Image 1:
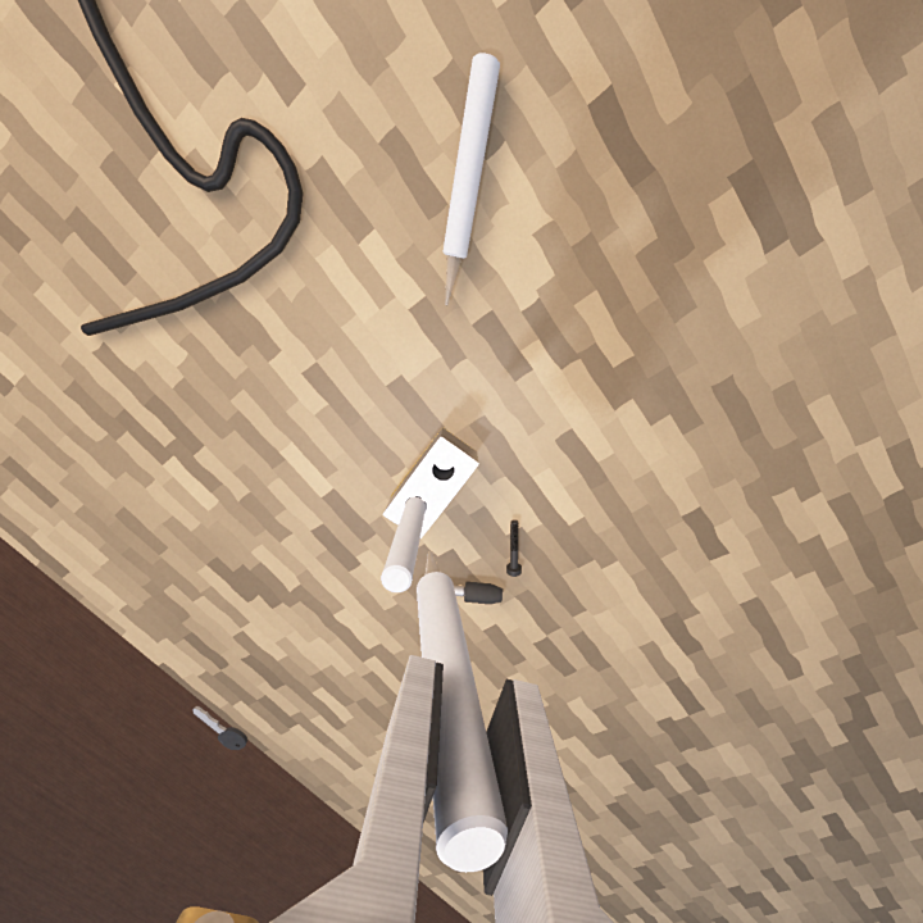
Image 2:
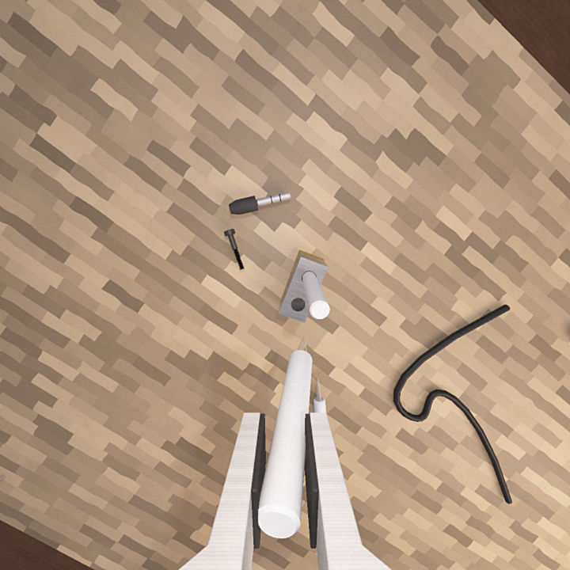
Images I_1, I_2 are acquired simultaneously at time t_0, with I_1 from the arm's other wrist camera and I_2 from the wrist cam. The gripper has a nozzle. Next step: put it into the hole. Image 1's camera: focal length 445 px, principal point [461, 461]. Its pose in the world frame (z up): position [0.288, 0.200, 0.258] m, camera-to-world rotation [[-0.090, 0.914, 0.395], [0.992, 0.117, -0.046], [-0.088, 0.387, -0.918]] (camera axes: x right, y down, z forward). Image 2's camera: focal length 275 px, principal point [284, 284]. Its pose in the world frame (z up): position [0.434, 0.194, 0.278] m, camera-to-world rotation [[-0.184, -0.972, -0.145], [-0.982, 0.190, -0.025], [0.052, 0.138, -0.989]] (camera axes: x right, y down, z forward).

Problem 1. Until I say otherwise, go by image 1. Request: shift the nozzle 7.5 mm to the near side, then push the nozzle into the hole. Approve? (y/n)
No. Tilt the nozzle's tail end 8° left, pivoting on its leading end. Then make that move, and guide it straight in.
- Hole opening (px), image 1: [443, 470]
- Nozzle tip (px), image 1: [429, 552]
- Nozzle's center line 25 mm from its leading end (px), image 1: [435, 592]
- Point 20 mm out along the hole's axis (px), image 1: [441, 482]
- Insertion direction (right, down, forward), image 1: [0.00, -0.28, 0.96]
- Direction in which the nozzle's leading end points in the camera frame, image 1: [-0.14, -0.28, 0.95]
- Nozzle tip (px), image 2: [303, 337]
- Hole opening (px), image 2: [298, 304]
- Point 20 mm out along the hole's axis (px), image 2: [299, 313]
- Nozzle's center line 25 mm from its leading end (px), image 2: [300, 362]
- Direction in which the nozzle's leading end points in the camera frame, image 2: [0.13, -0.30, 0.94]
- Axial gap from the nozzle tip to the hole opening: 75.3 mm
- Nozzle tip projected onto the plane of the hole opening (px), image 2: [297, 296]
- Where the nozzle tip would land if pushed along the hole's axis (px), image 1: [439, 483]
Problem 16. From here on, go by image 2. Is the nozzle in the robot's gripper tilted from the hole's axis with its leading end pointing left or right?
Right
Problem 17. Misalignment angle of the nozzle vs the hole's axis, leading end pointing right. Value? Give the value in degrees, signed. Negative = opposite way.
8
